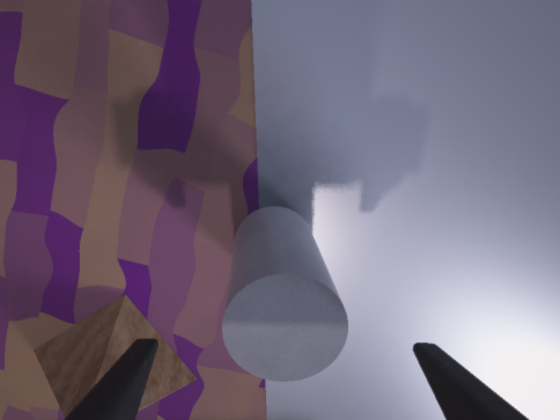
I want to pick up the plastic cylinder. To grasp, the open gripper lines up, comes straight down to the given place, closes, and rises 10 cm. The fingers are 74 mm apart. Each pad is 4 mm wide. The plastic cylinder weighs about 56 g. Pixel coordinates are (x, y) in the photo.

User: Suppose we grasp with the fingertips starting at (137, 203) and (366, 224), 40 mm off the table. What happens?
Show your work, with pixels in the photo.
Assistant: Way in: clear.
Between the pads: nothing. They close 6 mm to the side of it.
Answer: The fingers miss it, and close on air.
